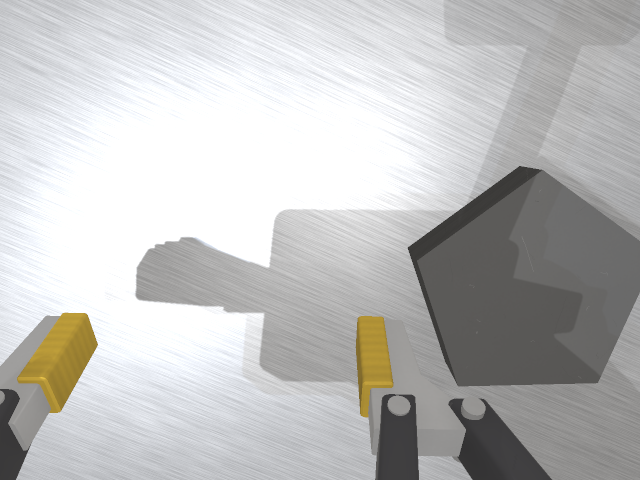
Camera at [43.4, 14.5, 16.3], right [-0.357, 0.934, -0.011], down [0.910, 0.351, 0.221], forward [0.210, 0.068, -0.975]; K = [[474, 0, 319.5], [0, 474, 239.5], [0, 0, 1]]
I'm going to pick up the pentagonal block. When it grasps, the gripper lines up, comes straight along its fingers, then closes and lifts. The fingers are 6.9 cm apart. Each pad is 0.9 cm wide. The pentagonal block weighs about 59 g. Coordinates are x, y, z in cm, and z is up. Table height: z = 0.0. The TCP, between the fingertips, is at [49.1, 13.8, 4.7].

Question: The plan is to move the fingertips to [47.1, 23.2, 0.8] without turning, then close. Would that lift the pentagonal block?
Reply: Yes

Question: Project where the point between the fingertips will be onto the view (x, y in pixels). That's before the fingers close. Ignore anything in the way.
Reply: [519, 327]

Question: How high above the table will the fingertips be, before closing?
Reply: 0.8 cm

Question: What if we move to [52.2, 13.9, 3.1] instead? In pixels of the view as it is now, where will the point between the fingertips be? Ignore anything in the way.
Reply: [204, 397]

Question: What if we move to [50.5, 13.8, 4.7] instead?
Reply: [207, 377]
